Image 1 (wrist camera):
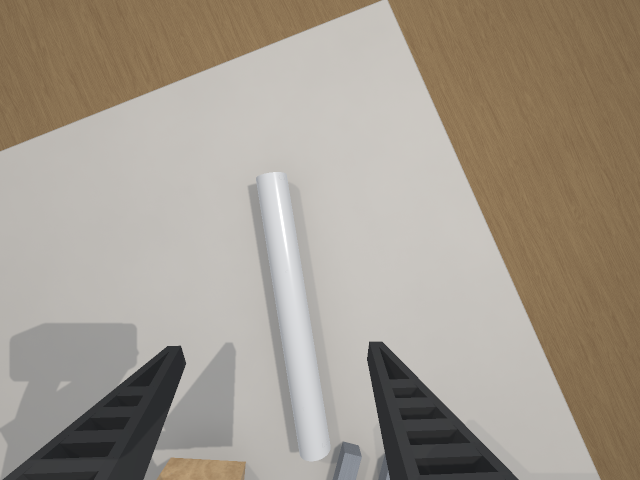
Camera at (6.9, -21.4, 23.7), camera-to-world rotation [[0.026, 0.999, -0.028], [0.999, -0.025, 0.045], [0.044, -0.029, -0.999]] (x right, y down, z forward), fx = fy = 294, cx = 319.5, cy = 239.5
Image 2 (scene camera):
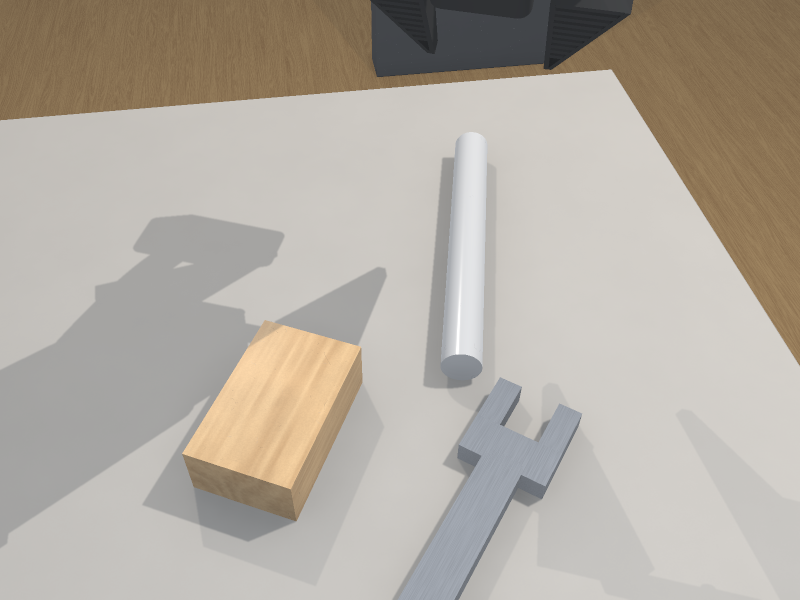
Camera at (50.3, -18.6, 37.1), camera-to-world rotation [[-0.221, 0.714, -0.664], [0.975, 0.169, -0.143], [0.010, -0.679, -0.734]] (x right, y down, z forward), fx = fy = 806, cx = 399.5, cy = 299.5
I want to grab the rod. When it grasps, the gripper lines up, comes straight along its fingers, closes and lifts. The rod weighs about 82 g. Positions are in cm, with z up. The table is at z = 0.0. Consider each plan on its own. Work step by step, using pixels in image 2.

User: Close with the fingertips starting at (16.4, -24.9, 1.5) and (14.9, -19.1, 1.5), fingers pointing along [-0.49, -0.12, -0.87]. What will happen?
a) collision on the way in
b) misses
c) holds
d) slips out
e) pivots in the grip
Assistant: Open fingertips: (417, 282) and (514, 281)
Their height above the table: 1.5 cm
Way in: clear.
The fingers overlap it by 1.2 cm from their tips.
Width at the pads: 2.2 cm
Once gripped, the pads press on it about 10° from head-on.
Weight: about 82 g
Center of mass: (467, 241)
The pads can hold that.
Answer: c

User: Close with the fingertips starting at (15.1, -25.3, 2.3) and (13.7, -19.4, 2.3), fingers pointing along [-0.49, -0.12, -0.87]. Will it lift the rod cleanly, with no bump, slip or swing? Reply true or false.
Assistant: Open fingertips: (415, 258) and (512, 257)
Their height above the table: 2.3 cm
Way in: clear.
The fingers overlap it by 0.3 cm from their tips.
They meet a corner or a slope.
That's too steep for friction to hold.
Answer: false

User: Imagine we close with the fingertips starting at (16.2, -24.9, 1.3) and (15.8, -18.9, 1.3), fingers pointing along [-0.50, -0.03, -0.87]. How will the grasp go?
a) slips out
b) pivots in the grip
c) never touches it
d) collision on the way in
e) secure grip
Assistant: Open fingertips: (417, 283) and (514, 294)
Their height above the table: 1.3 cm
Way in: clear.
The fingers overlap it by 1.5 cm from their tips.
Width at the pads: 2.3 cm
Once gripped, the pads press on it about 5° from head-on.
Weight: about 82 g
Center of mass: (467, 241)
The pads can hold that.
Answer: e

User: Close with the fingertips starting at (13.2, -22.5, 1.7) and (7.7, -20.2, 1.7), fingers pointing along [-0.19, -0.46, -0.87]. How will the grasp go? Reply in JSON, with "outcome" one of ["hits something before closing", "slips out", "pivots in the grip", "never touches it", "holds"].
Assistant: Open fingertips: (464, 251) and (511, 201)
Their height above the table: 1.7 cm
Way in: a finger hits the rod at (472, 253).
Answer: {"outcome": "hits something before closing"}

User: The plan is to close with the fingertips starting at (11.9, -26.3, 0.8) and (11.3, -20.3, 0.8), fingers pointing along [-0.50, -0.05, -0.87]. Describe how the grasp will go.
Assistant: Open fingertips: (410, 239) and (501, 247)
Their height above the table: 0.8 cm
Way in: clear.
The fingers overlap it by 2.1 cm from their tips.
Width at the pads: 2.3 cm
Once gripped, the pads press on it head-on.
Weight: about 82 g
Center of mass: (467, 241)
The pads can hold that.
Answer: It's held firmly, and lifts cleanly.
